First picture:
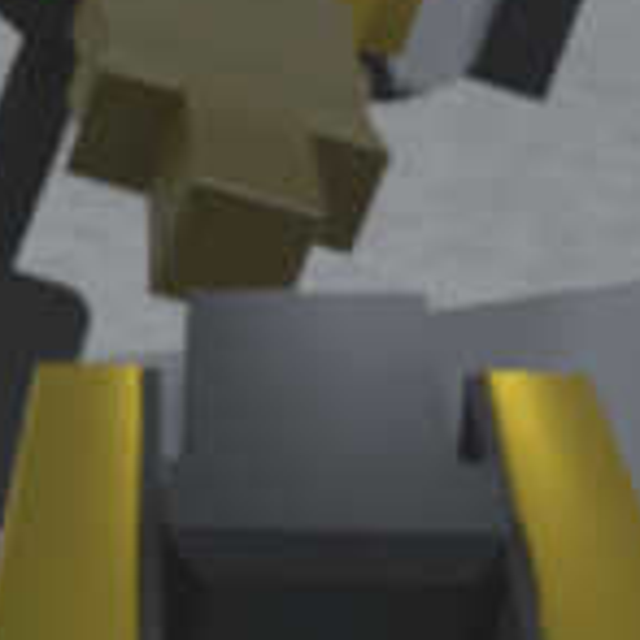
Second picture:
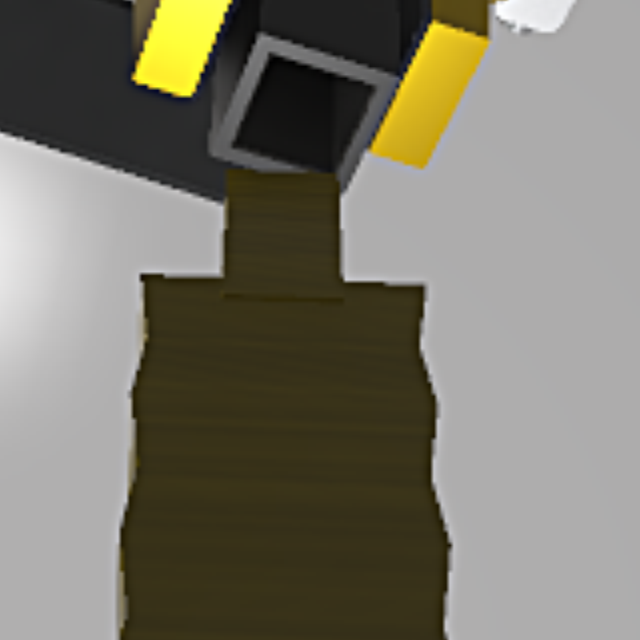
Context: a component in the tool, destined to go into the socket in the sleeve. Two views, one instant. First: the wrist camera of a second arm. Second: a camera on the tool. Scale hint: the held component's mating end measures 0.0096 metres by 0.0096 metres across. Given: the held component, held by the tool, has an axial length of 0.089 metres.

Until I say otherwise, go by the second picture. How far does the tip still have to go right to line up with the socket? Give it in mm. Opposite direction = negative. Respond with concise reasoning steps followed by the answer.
Tip at (278, 217), socket at (303, 117)
Gap along the axis ≈ 20.0 mm
Pushed straight in, it lands at (282, 85)
Its miss has a component of 21.0 px left
Scale that way ≈ 10.65 px/mm
Offset = 21.0 / 10.65 = 2.0 mm
Final answer: 2.0
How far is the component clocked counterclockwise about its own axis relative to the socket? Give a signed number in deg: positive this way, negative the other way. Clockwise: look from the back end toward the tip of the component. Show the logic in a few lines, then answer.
Across its tip, its midline runs from (226, 215) to (330, 219)
Matched to the socket, that would run from (229, 202) to (327, 232)
So it's rolled about 17° counterclockwise
Final answer: 17
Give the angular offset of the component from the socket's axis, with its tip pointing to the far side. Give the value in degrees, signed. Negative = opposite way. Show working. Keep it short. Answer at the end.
If it were straight, the component would be seen about 37° from end-on
It's seen about 32° from end-on
Its back end leans 37 - 32 = 5° to the near side, so its tip points to the far side
Final answer: 5
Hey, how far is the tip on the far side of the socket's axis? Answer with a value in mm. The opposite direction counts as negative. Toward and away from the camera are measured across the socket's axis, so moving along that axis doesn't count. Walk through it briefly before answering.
The second picture: tip at (278, 217), socket at (303, 117)
The first picture: tip at (237, 256), socket at (299, 389)
Let g be the gap along the axis, d the offset away from the second picture's camera, and s the offset to the right in the second picture
s ≈ -2.0 mm
In the second picture it looks 8.4 mm out along the axis: 0.56 g + 0.83 d + 0.01 s = 8.4
In the first picture it looks -3.3 mm across the axis (right is positive): 0.47 d + 0.89 s = -3.3
Solving: g = 19.8 mm, d = -3.2 mm
Final answer: -3.2
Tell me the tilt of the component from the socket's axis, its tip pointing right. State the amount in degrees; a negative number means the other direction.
-1
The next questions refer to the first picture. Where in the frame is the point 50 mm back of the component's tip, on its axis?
(210, 16)
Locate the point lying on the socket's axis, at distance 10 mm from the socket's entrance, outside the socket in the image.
(290, 302)
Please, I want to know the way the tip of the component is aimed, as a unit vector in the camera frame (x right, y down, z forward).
[0.00, 0.45, -0.89]
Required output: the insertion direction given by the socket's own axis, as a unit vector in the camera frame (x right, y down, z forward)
[-0.02, 0.53, -0.85]
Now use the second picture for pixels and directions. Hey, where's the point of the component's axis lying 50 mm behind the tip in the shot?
(279, 600)
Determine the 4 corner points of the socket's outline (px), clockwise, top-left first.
(271, 55), (375, 87), (333, 175), (233, 145)
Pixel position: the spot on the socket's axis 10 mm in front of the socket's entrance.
(301, 181)
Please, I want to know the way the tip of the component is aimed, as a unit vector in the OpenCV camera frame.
[0.08, -0.71, 0.70]
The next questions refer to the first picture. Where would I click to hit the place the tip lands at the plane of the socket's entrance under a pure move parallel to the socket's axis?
(247, 422)
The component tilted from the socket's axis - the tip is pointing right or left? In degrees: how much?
Right, 1°
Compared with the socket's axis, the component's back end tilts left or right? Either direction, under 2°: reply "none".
none
